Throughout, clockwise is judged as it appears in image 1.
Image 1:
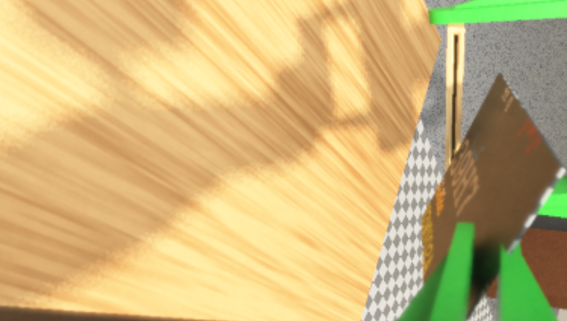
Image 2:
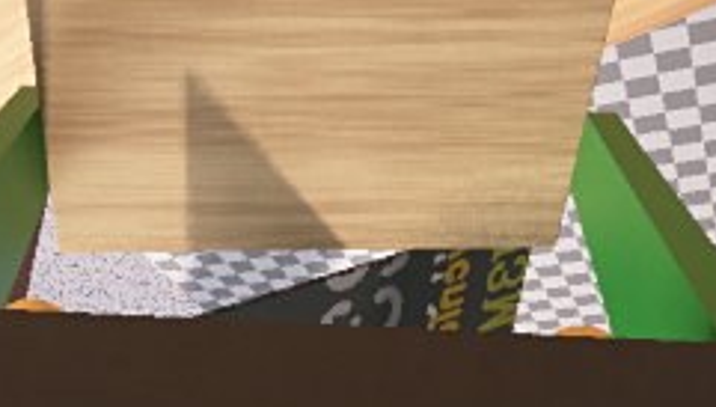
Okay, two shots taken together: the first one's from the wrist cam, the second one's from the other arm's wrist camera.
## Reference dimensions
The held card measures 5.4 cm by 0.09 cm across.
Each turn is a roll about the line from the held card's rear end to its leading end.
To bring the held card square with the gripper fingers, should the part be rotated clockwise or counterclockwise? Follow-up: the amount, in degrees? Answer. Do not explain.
26° counterclockwise
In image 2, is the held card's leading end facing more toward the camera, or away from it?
Toward
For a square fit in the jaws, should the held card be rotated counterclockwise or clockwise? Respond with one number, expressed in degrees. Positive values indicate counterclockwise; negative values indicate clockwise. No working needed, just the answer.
26
